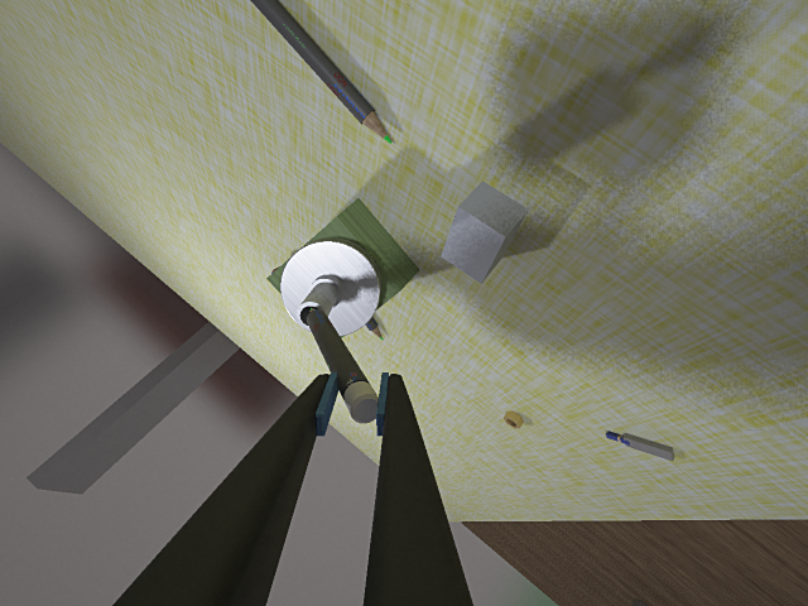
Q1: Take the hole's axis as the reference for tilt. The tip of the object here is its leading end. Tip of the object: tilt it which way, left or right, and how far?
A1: 21° to the right
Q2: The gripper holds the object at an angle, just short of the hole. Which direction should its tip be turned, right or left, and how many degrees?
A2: Right, 21 degrees
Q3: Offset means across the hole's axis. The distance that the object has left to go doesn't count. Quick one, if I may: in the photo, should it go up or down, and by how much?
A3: Down, 3.8 mm
